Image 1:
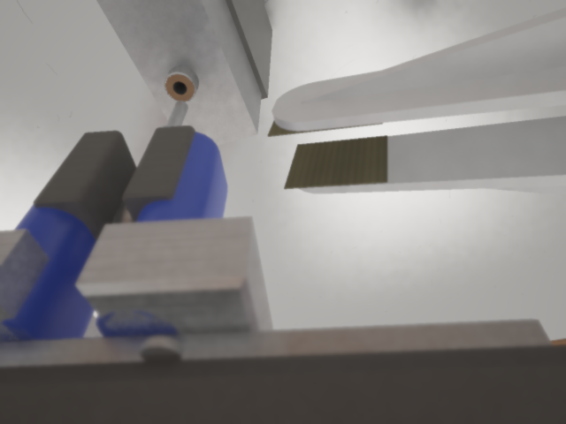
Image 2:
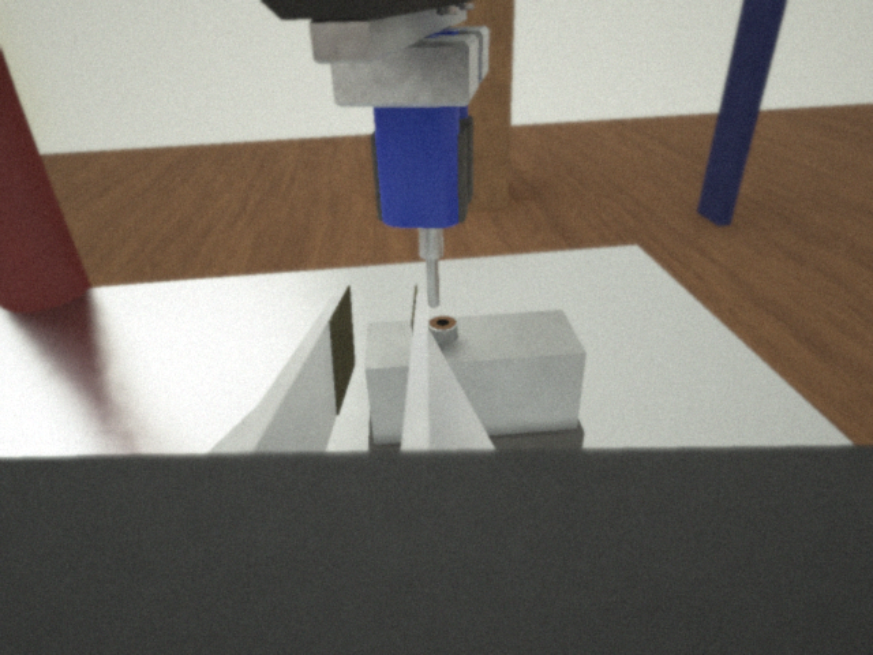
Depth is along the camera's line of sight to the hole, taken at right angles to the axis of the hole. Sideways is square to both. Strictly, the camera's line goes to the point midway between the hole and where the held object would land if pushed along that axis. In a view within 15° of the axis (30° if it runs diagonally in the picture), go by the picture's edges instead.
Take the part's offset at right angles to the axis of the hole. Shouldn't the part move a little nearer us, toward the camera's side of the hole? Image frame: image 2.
No
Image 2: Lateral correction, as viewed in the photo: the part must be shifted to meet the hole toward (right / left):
Right
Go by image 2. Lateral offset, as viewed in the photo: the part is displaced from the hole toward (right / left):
Left
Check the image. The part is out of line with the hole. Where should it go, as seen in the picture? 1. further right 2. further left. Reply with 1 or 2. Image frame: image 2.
1
